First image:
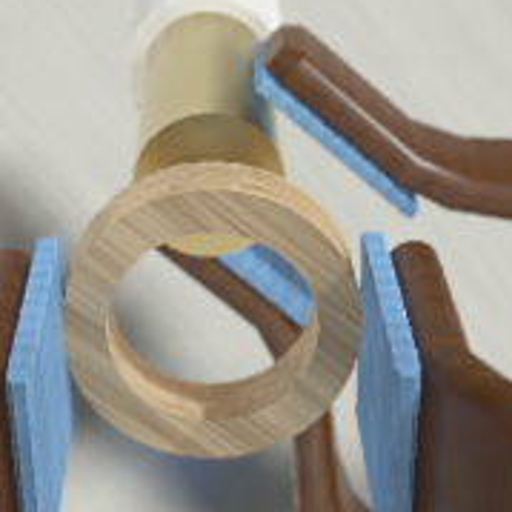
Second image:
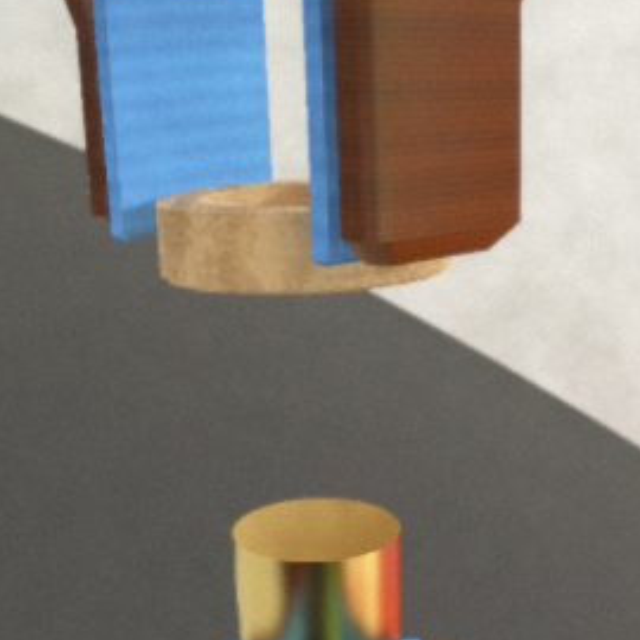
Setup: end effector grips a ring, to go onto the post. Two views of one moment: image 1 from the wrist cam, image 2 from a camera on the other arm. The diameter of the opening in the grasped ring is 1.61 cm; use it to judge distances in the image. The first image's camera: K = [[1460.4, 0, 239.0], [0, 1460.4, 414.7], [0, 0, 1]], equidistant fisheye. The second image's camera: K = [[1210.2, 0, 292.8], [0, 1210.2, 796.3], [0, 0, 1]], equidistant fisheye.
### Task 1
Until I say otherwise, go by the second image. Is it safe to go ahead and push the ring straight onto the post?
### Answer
Yes. It's lined up and straight, so push it straight on.
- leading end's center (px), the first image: (211, 294)
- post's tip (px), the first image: (209, 186)
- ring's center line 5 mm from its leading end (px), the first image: (212, 324)
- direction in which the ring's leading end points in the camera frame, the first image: [-0.03, -0.52, 0.86]
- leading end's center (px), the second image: (306, 266)
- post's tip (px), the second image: (316, 528)
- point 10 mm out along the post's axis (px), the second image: (312, 418)
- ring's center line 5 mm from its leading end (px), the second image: (303, 205)
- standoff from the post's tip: 23 mm
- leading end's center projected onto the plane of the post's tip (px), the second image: (316, 528)
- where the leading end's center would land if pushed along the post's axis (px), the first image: (209, 186)
